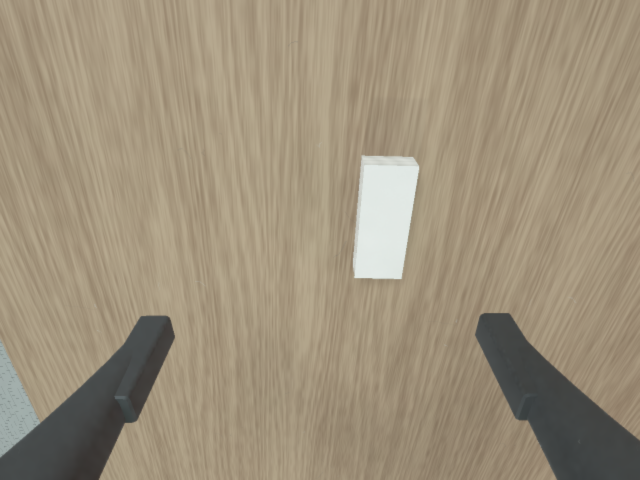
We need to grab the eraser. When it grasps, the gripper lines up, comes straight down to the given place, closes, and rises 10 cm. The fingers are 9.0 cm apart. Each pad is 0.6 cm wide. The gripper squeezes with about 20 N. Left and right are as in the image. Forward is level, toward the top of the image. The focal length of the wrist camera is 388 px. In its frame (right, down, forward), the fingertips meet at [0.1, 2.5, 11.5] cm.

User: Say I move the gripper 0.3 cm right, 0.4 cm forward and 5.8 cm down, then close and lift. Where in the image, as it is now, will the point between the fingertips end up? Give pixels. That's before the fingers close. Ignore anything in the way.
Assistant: [331, 224]

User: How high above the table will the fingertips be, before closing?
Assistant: 0.7 cm

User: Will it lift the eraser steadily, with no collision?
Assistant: Yes.

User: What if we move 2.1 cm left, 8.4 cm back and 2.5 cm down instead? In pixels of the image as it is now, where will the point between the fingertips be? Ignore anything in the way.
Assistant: [276, 426]
